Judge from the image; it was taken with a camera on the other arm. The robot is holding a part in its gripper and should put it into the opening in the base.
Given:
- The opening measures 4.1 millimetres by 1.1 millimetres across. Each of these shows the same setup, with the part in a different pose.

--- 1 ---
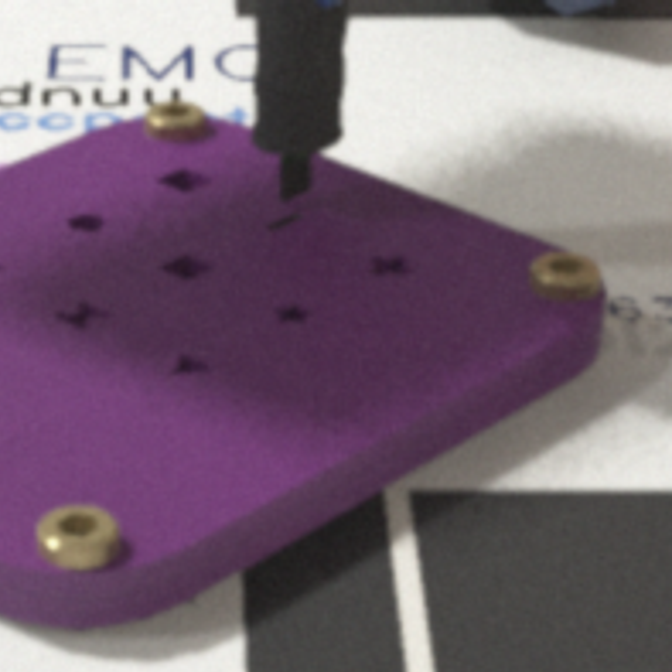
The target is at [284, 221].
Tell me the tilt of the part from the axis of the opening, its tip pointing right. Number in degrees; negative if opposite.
0

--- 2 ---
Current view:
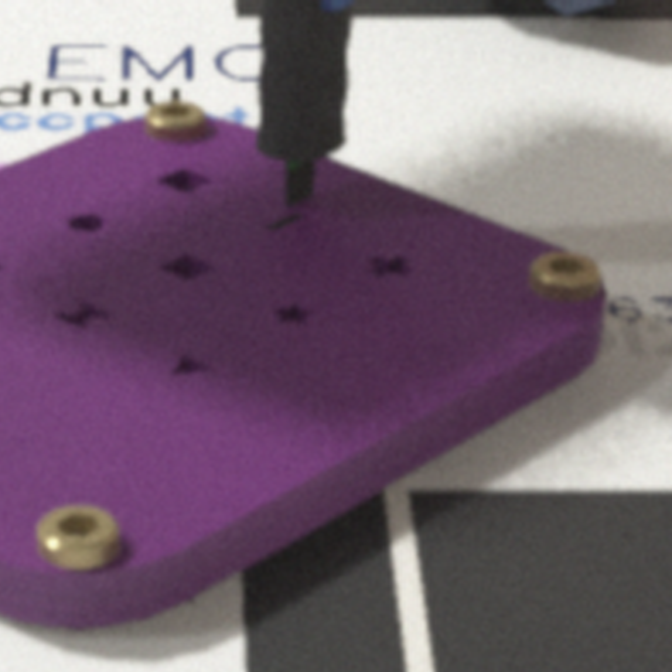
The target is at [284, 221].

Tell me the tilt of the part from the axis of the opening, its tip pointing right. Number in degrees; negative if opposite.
0

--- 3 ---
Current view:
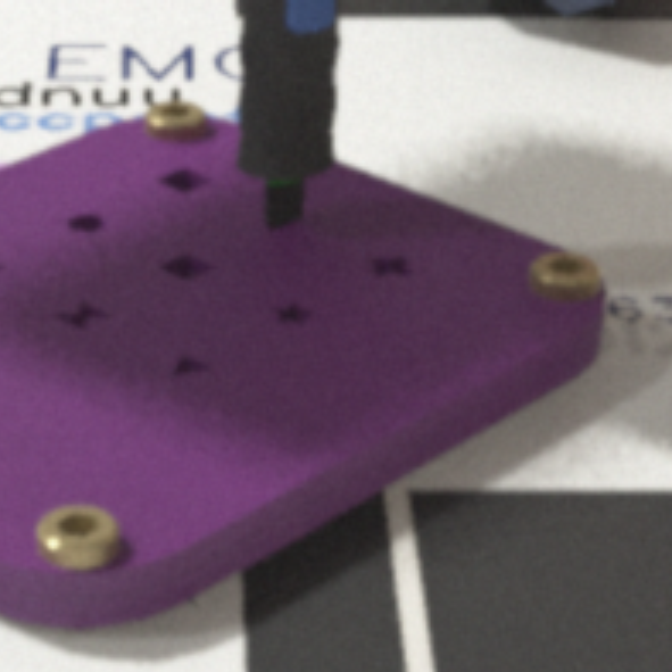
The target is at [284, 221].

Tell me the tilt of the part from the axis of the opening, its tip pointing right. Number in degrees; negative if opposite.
0

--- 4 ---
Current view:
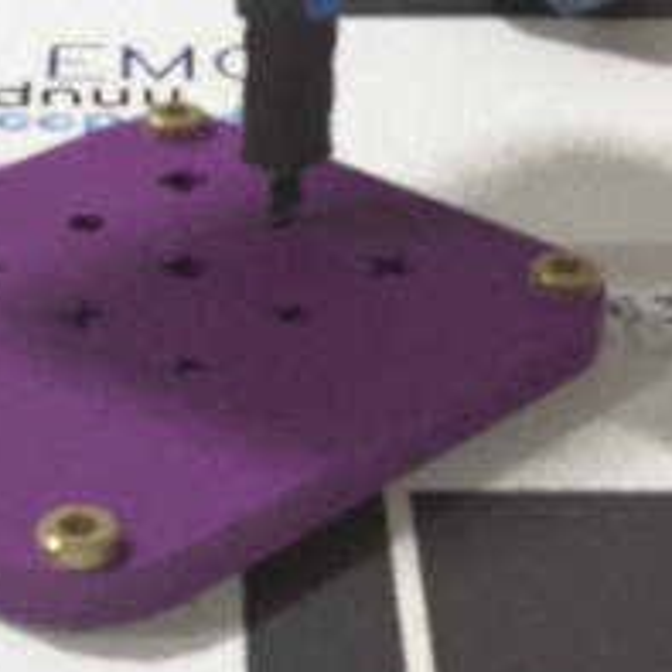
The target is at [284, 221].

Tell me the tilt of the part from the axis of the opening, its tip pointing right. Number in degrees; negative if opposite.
0

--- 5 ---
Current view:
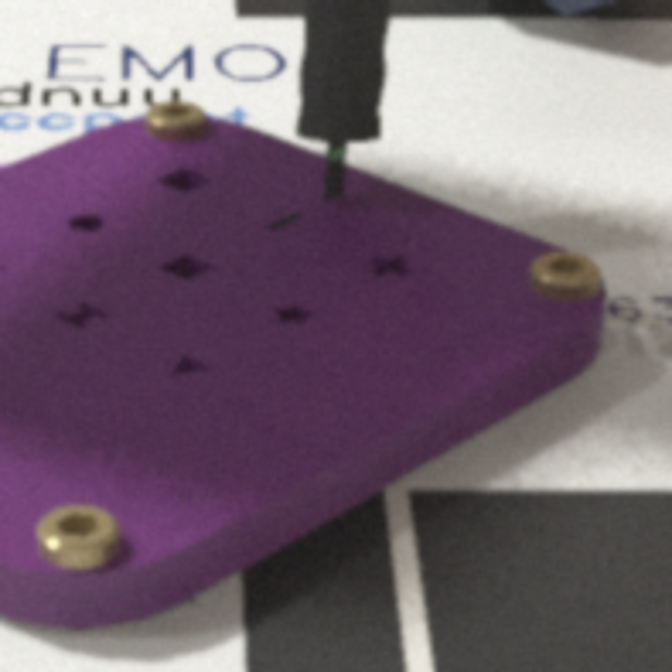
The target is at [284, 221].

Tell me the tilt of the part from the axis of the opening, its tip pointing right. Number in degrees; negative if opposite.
-2

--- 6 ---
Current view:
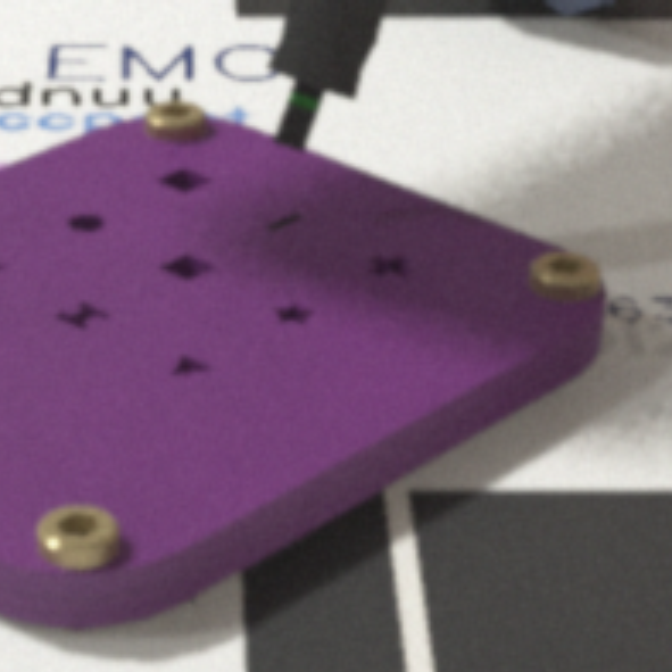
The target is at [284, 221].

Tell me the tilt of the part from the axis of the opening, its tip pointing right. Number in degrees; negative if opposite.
-19

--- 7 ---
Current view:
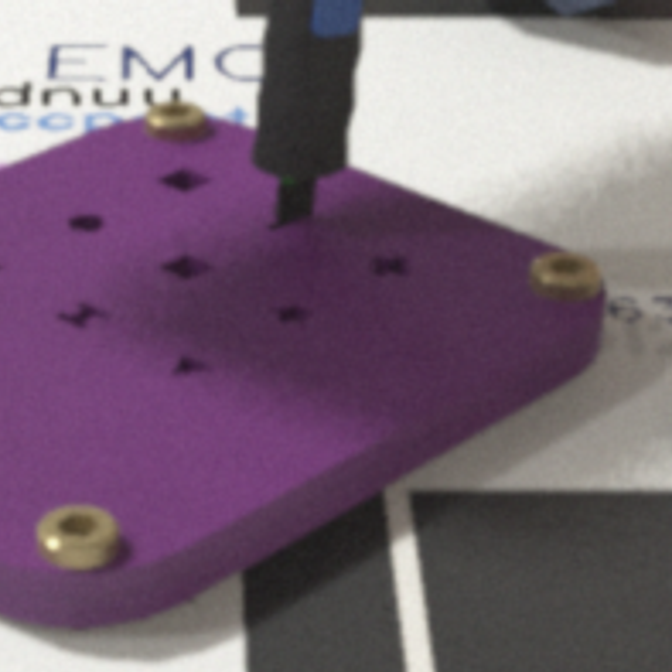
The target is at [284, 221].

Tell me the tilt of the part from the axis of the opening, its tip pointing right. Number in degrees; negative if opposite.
-4

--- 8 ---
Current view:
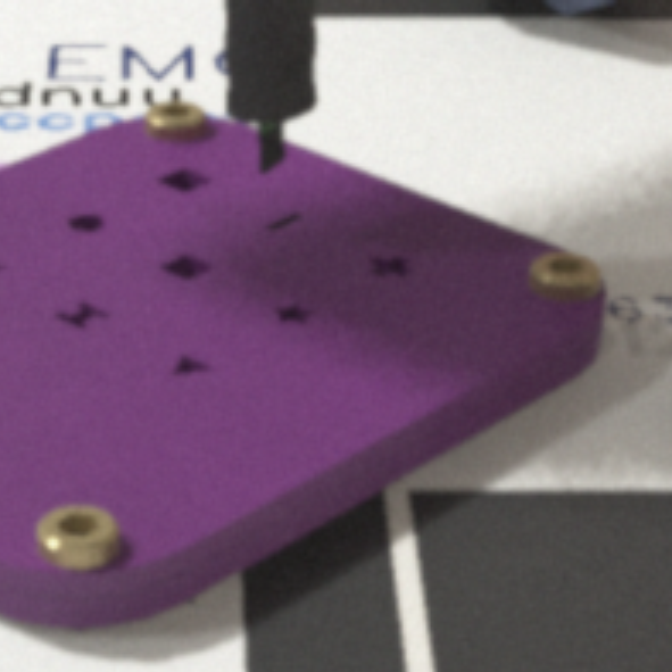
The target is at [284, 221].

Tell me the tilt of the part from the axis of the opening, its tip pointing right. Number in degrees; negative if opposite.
2
